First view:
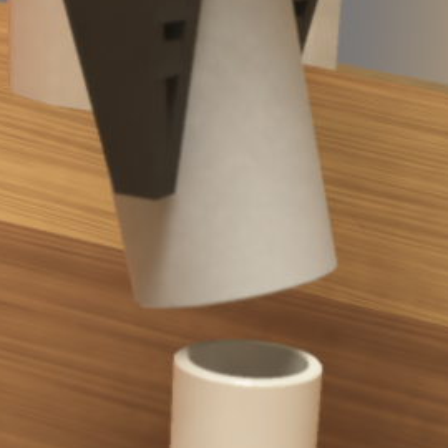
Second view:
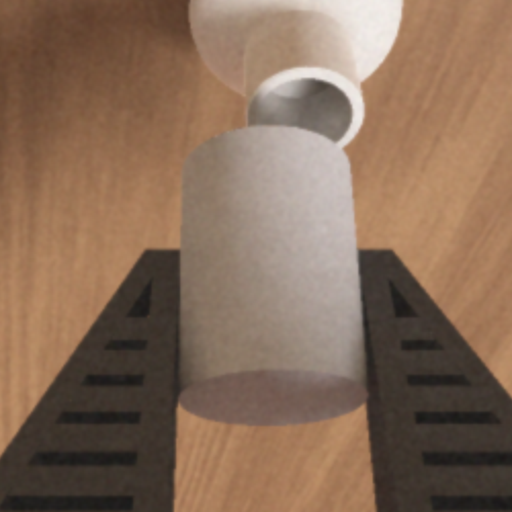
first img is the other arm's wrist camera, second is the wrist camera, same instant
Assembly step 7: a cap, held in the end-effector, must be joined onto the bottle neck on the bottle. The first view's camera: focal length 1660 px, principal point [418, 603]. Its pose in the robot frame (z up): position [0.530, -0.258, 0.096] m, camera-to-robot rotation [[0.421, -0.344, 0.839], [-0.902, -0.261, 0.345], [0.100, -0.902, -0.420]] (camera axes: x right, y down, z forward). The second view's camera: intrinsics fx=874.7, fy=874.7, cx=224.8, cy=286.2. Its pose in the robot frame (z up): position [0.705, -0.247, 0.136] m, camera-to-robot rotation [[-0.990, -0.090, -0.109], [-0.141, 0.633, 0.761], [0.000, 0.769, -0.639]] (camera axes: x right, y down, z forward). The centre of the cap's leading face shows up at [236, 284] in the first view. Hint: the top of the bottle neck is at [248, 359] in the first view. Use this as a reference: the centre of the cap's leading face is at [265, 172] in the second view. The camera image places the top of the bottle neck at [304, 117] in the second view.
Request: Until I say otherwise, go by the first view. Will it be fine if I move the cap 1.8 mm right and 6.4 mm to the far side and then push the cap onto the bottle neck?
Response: Not yet. That move goes the wrong way. Swing the cap's tail end 14° right and 5° to the near side, pivoting on its leading end. Move the cap 1.8 mm right and 6.4 mm to the near side. Then guide it straight on.
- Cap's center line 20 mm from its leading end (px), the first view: [200, 98]
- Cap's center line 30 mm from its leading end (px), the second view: [272, 385]
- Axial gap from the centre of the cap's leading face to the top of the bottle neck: 6.6 mm
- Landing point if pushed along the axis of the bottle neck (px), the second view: [264, 140]
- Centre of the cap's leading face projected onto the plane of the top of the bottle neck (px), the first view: [233, 341]
